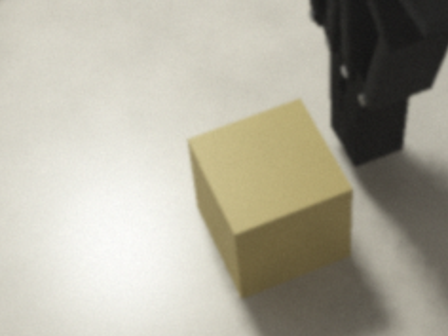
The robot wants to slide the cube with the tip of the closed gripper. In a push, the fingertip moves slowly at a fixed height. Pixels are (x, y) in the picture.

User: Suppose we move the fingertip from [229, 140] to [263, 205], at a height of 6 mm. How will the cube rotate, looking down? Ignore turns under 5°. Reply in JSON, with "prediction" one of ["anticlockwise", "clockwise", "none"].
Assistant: {"prediction": "none"}
